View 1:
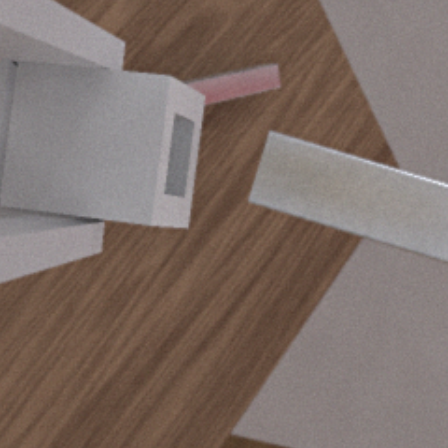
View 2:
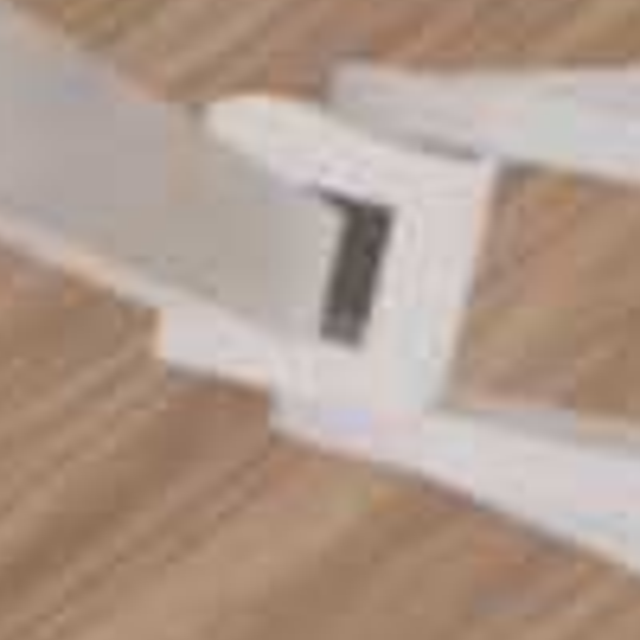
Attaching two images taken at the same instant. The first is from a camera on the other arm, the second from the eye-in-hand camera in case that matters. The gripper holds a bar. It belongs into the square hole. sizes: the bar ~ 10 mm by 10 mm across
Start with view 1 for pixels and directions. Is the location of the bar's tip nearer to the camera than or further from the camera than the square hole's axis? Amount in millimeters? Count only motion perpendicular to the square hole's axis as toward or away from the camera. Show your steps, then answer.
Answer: Tip at [261, 166], square hole at [179, 156]
Gap along the axis ≈ 11.1 mm
Pushed straight in, it lands at [183, 157]
Its miss has a component of 3.2 px further from the camera
Scale that way ≈ 1.89 px/mm
Offset = 3.2 / 1.89 = 1.7 mm
=> further, 1.7 mm

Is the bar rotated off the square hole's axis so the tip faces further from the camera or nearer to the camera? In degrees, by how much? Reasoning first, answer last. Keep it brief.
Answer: If it were straight, the bar would be seen about 79° from end-on
It's seen about 87° from end-on
Its rear end leans 87 - 79 = 8° further from the camera, so its tip points nearer to the camera
=> nearer, 8°

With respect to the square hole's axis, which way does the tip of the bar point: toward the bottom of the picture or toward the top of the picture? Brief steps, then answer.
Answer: Tip at [261, 166]
20 mm back along its center line: [402, 209]
If it were straight, that would be at [408, 183]
The difference has a component of 26.4 px toward the bottom of the picture
At about 7.47 px/mm, that's 26.4 / 7.47 = 3.5 mm
Its rear end leans asin(3.5 / 20) = 10° that way, so its tip points toward the top of the picture
=> up
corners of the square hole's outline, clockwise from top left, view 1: [174, 112], [194, 121], [184, 197], [164, 194]
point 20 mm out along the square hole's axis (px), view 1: [324, 173]
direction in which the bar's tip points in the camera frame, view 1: [-0.95, -0.29, 0.07]
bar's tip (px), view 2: [261, 265]
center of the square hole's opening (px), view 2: [308, 261]
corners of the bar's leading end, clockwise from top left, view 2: [211, 183], [344, 210], [312, 349], [178, 320]
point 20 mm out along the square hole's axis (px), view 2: [263, 279]
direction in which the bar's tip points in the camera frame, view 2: [0.30, 0.20, 0.93]
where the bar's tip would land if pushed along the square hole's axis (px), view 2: [286, 255]
